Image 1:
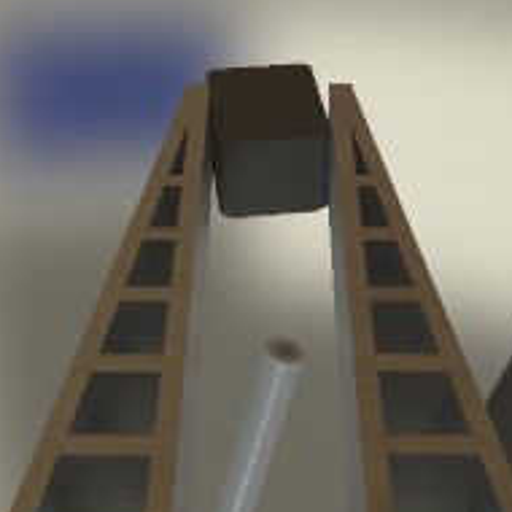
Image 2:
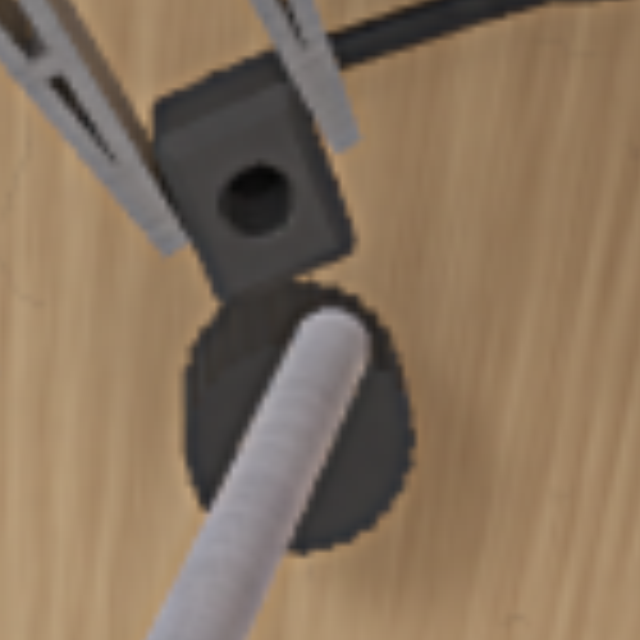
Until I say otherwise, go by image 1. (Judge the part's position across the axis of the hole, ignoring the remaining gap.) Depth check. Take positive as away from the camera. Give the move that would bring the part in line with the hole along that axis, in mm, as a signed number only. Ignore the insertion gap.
-2.7
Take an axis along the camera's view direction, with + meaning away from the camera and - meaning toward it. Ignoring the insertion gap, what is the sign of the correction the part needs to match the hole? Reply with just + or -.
-
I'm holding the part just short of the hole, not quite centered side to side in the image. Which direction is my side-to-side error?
Rightward.
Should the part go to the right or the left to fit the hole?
It should go to the left.
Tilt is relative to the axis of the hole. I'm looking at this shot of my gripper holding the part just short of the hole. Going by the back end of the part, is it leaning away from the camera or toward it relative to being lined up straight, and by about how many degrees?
Toward the camera, 8°
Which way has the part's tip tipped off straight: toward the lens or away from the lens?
Away from the lens, by 8°.
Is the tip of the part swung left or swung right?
It's swung right.
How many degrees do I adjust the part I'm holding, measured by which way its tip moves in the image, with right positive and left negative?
-14°
